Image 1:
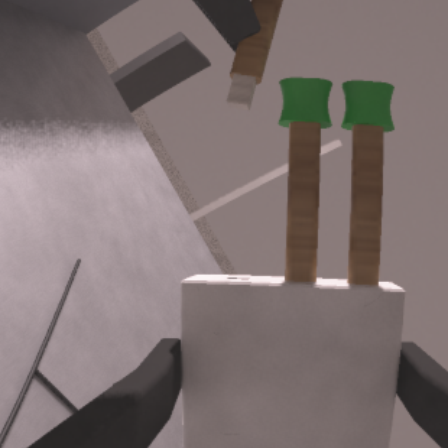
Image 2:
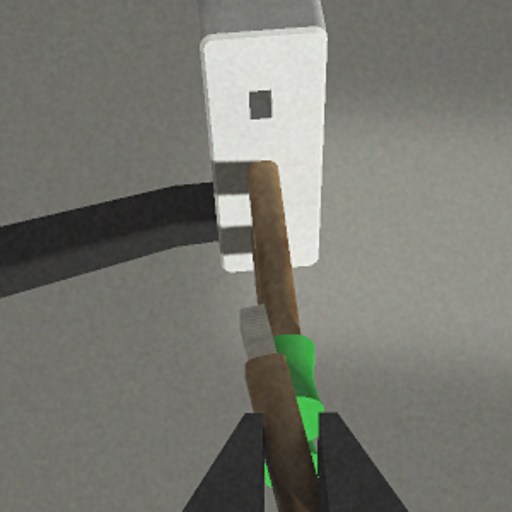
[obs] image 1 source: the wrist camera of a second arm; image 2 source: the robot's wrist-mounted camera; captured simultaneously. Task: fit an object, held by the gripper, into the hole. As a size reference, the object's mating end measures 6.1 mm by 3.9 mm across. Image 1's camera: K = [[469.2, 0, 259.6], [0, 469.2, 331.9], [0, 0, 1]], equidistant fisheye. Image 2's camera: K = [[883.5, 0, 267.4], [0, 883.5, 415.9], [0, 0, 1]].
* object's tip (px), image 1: (238, 106)
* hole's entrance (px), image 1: (238, 278)
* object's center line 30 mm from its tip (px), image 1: (261, 20)
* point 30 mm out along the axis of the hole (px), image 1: (240, 174)
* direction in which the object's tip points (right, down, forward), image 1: [-0.22, 0.97, 0.08]
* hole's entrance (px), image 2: (260, 105)
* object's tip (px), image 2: (251, 315)
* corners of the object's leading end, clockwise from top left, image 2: (238, 308), (264, 303), (263, 321), (239, 326)
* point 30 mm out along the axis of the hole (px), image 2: (275, 225)
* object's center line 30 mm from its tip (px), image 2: (298, 497)
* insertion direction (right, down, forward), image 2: [-0.09, -0.85, 0.52]
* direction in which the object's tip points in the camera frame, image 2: [-0.23, -0.91, 0.35]
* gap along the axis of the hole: 48.8 mm
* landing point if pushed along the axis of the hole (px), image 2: (230, 104)
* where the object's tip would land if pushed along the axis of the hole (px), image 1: (233, 280)

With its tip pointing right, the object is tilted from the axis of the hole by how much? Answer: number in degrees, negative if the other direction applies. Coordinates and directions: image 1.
-11.3

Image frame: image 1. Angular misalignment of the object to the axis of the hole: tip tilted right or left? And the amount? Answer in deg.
left, 11.3°

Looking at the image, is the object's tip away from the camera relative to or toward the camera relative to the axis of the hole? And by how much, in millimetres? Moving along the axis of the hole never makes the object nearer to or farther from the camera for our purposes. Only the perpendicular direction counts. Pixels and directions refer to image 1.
toward, 5.4 mm

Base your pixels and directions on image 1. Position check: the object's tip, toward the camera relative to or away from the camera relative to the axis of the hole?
toward

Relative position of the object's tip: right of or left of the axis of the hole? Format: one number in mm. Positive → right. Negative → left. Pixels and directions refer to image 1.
-1.4

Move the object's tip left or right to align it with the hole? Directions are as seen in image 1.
right

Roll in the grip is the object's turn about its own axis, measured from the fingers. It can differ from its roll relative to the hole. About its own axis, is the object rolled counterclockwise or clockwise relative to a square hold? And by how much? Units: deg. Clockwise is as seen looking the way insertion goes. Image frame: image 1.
clockwise, 2.0°

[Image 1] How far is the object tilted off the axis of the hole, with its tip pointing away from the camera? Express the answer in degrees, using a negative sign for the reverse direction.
-6.6

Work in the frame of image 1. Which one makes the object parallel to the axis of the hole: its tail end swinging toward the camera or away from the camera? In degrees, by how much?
toward, 6.6°

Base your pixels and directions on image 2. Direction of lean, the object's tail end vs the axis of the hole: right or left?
right
